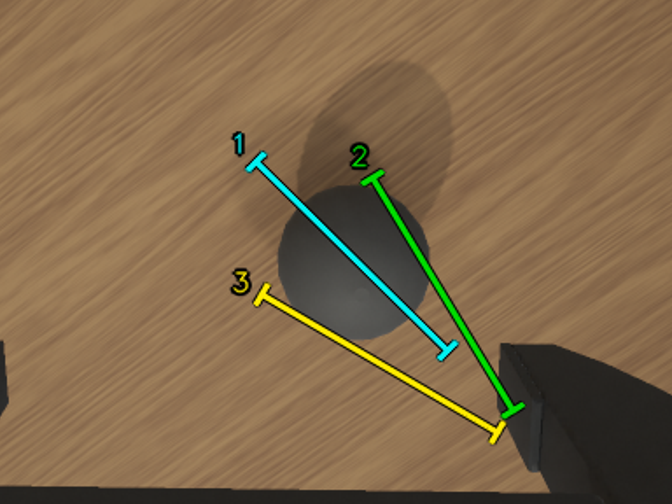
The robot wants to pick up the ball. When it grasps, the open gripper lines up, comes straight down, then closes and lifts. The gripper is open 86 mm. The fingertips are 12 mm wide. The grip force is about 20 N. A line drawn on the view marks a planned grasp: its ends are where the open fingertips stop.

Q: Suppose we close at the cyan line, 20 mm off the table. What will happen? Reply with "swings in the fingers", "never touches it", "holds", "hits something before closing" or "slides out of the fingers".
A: holds
